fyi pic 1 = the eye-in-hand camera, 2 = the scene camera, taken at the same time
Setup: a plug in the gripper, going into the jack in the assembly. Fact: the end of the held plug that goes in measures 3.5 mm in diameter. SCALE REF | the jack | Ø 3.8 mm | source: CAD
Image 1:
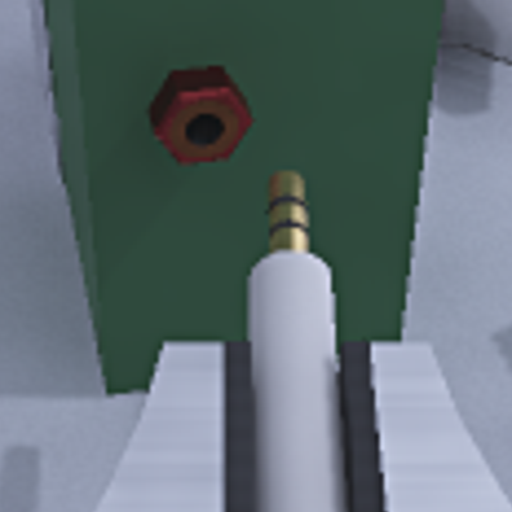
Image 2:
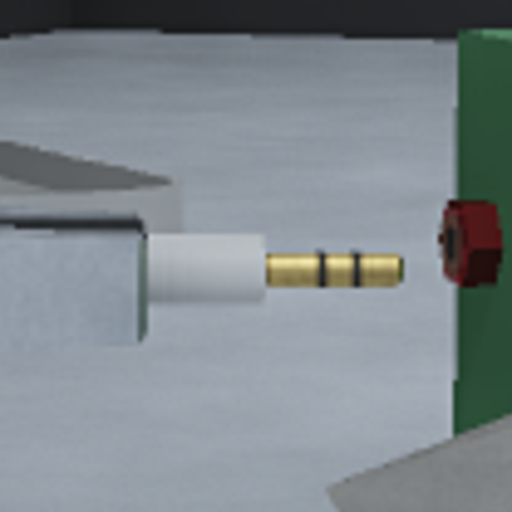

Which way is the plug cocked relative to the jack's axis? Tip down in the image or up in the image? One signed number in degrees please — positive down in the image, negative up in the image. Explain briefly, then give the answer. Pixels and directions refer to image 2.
Tip at (402, 269)
20 mm back along its center line: (203, 269)
If it were straight, that would be at (208, 276)
The difference has a component of 6.8 px up in the image
At about 10.03 px/mm, that's 6.8 / 10.03 = 0.7 mm
Its tail end leans asin(0.7 / 20) = 2° that way, so its tip points down in the image
Final answer: 2

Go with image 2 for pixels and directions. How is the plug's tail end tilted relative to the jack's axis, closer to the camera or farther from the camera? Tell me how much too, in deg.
farther, 11°

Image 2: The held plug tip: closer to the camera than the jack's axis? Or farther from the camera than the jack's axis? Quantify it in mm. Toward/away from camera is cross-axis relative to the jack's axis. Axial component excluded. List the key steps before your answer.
Image 2: tip at (402, 269), jack at (451, 243)
Image 1: tip at (285, 181), jack at (204, 129)
Let g be the gap along the axis, d the offset away from image 2's camera, and s the offset downward in image 2
s ≈ 2.5 mm
In image 2 it looks 5.1 mm out along the axis: 0.95 g + 0.3 d = 5.1
In image 1 it looks 5.9 mm across the axis (right is positive): -1.0 d - 0.09 s = 5.9
Solving: g = 7.3 mm, d = -6.1 mm
Final answer: closer, 6.1 mm
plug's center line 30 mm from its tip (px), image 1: (296, 414)
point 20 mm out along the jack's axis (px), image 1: (246, 266)
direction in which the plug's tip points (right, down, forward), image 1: [0.00, -0.74, 0.67]
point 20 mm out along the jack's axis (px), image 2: (263, 249)
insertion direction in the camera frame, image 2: [0.95, -0.07, 0.29]
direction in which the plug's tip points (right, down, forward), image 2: [0.99, -0.01, 0.12]
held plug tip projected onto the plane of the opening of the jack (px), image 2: (470, 267)
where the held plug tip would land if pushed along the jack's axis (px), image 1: (269, 135)
